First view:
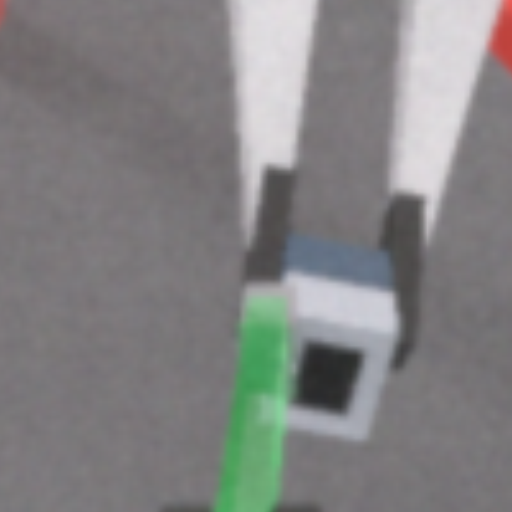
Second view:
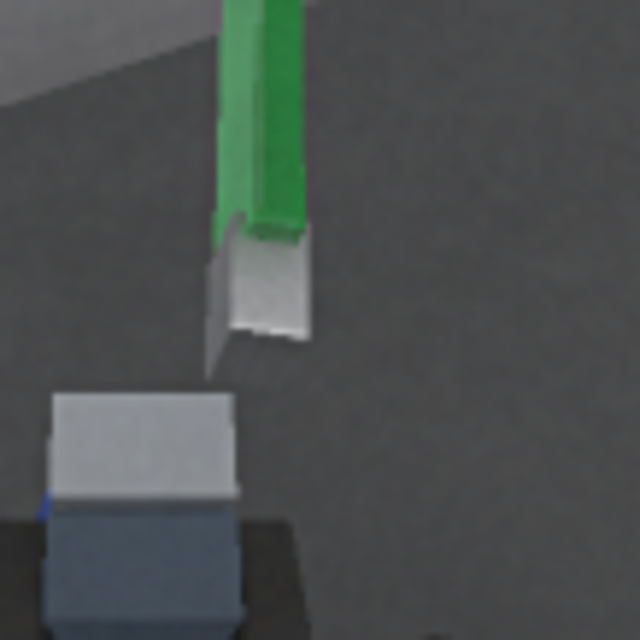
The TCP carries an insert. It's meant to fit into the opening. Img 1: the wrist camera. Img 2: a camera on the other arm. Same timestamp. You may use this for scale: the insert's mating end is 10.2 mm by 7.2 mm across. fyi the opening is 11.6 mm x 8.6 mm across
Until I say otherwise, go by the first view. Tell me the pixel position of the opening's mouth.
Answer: [326, 378]
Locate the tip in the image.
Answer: [271, 316]
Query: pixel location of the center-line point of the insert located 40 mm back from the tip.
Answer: [253, 475]
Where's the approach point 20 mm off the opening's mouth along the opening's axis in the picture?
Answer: [328, 470]
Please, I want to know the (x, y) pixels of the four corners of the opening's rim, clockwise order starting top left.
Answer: [306, 339], [365, 351], [346, 416], [288, 405]
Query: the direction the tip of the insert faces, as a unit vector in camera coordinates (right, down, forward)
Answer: [0.05, -0.28, 0.96]
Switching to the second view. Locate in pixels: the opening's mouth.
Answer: [142, 454]
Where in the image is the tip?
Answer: [255, 359]
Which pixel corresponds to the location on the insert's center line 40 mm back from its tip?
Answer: [259, 33]
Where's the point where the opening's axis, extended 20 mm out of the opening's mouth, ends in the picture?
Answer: [142, 291]
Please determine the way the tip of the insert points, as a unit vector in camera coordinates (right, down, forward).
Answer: [-0.06, 0.78, -0.63]
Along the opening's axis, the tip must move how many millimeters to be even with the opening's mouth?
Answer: 3.2 mm
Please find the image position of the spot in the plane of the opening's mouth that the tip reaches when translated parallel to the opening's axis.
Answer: [257, 387]
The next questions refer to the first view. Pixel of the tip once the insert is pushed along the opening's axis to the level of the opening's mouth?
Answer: [271, 304]
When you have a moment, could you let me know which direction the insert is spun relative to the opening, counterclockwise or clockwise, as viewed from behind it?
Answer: Counterclockwise
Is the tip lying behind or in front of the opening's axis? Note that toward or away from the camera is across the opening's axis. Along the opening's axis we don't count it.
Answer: In front
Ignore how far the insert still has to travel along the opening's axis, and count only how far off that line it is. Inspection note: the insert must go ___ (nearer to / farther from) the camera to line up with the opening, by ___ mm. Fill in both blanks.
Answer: Farther from, 12.5 mm
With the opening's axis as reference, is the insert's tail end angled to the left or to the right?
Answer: Left
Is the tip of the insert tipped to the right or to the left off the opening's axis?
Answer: Right
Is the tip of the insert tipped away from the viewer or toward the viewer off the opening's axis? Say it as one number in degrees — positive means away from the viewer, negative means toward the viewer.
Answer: +8
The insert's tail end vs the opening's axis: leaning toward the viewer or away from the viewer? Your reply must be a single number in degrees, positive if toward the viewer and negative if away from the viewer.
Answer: +8
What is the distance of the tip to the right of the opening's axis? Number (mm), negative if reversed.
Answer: -7.9
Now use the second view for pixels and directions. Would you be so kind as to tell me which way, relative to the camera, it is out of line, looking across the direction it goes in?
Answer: Toward the camera
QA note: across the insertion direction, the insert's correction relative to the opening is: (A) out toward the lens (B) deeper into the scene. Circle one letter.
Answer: B
